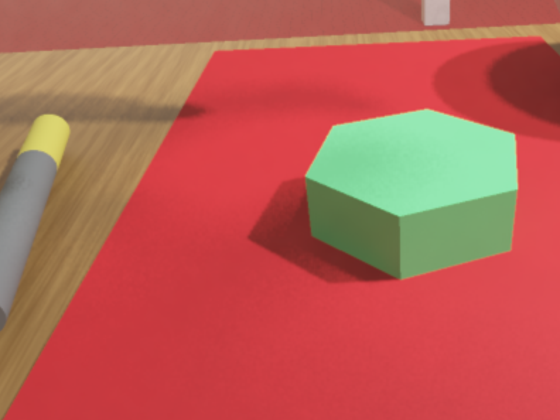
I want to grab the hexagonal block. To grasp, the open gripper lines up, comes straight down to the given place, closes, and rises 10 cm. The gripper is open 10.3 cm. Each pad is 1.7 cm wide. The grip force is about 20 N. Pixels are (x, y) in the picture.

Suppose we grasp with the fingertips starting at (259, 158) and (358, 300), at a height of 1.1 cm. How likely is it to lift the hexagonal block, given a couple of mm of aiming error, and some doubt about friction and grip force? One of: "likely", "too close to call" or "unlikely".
unlikely
